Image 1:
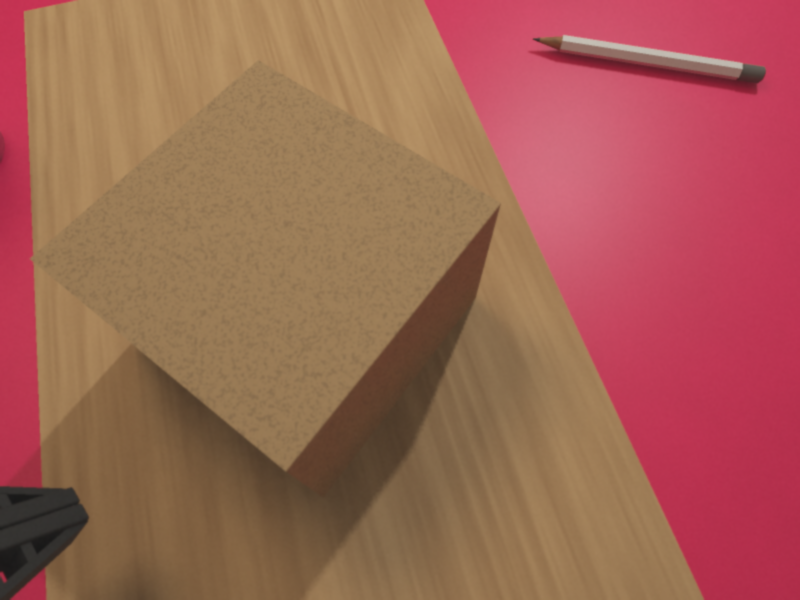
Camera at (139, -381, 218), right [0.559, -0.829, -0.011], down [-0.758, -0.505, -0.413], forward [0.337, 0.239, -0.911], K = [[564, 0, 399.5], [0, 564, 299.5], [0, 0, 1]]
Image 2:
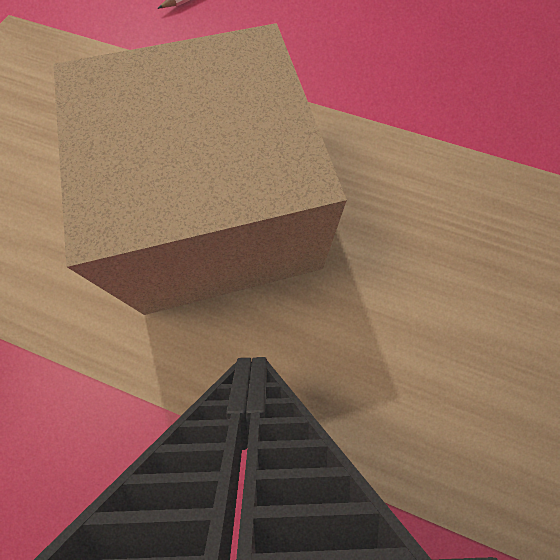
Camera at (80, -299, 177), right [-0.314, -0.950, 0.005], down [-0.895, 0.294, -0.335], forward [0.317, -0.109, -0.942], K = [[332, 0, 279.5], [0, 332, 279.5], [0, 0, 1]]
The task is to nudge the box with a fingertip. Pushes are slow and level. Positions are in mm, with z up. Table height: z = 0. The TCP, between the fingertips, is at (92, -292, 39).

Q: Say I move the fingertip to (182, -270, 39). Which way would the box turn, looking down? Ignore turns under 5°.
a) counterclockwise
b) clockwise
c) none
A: b

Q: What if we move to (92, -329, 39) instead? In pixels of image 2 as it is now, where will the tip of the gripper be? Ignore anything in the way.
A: (336, 344)

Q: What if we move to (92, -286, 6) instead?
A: (245, 381)

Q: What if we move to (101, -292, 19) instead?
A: (250, 358)
